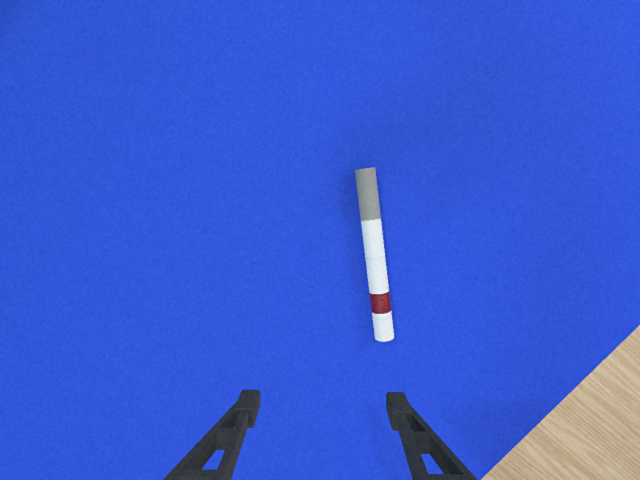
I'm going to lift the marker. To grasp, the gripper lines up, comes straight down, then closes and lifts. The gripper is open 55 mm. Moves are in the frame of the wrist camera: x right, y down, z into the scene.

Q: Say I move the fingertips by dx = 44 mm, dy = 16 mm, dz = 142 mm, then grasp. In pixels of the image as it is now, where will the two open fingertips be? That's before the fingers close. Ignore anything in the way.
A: [340, 341] and [406, 342]

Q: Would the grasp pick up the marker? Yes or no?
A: No

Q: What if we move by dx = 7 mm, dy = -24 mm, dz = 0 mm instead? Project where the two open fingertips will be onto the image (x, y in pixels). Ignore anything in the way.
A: [276, 344] and [401, 346]

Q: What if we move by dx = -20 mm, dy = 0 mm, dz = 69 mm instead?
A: [246, 349] and [333, 351]

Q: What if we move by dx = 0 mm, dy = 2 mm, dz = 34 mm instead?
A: [271, 373] and [374, 375]

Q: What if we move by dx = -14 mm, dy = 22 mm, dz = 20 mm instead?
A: [239, 424] and [350, 426]

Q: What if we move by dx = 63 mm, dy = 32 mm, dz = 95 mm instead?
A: [371, 383] and [449, 385]

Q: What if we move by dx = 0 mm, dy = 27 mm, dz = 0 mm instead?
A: [260, 460] and [385, 463]

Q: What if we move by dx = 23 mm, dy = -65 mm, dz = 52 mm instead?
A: [315, 248] and [409, 249]

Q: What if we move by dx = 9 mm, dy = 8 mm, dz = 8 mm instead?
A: [282, 407] and [401, 409]
